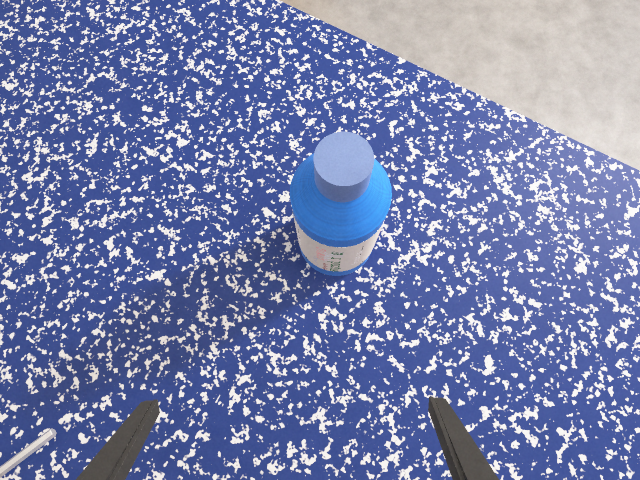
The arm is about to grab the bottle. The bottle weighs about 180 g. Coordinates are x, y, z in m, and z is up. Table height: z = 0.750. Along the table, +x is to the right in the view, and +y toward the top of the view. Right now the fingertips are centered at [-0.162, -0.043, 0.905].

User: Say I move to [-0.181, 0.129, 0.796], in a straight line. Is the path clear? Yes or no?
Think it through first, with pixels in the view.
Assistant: Path of the gripper's tip: [293, 404] to [282, 126]
Height above the table: 0.155 m to 0.046 m
After 0.106 m, a finger hits the bottle at [371, 205].
Answer: No
